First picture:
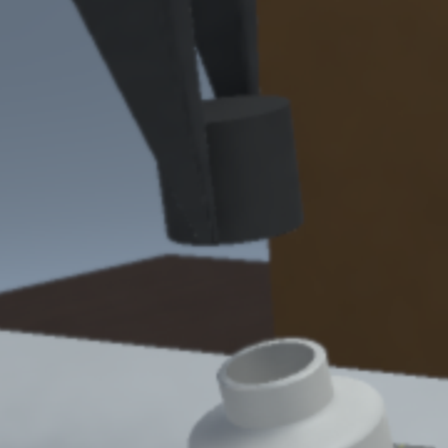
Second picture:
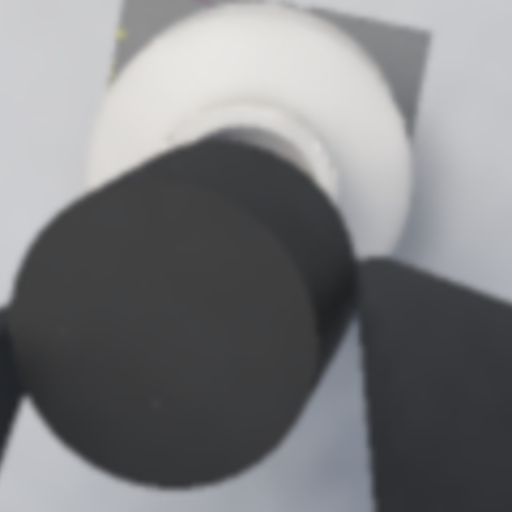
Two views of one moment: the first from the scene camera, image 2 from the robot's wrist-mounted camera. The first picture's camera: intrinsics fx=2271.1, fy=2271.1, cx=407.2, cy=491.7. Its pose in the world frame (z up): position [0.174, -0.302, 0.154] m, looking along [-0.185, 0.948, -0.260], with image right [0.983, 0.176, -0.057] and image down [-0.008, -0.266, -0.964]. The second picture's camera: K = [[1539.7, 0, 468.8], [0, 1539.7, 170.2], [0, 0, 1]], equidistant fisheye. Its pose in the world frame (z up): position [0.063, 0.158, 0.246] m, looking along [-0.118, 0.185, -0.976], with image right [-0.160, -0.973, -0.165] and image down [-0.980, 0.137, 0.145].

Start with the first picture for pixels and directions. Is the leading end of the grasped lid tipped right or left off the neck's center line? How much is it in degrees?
6.4° left
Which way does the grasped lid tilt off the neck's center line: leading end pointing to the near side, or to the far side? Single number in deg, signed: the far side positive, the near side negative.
-7.9
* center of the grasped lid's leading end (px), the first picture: (235, 228)
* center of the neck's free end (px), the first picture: (270, 362)
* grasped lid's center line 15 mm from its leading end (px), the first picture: (227, 167)
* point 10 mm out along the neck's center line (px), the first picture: (261, 326)
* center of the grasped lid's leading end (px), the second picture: (223, 275)
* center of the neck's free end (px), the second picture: (242, 202)
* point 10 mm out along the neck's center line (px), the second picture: (239, 218)
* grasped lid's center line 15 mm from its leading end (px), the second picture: (191, 305)
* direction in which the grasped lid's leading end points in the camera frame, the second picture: [0.08, -0.16, 0.98]
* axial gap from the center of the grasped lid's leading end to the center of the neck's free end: 36 mm
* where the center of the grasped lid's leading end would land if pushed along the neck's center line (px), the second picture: (237, 209)
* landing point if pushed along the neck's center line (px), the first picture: (268, 361)
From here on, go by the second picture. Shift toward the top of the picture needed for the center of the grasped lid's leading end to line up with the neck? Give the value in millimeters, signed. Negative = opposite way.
1
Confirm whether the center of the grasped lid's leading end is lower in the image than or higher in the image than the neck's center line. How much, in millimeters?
1 mm lower
